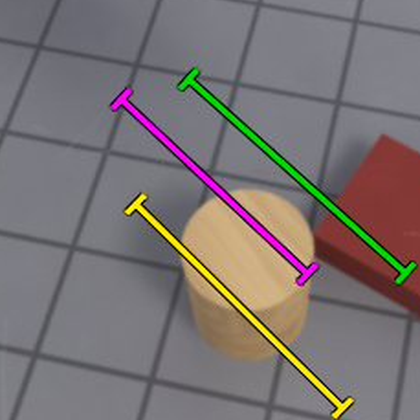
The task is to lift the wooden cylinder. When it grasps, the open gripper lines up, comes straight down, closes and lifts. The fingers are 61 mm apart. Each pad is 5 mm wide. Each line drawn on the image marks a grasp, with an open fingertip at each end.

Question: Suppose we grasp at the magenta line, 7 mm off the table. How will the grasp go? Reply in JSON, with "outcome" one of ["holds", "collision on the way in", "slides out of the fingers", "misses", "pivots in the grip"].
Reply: {"outcome": "collision on the way in"}
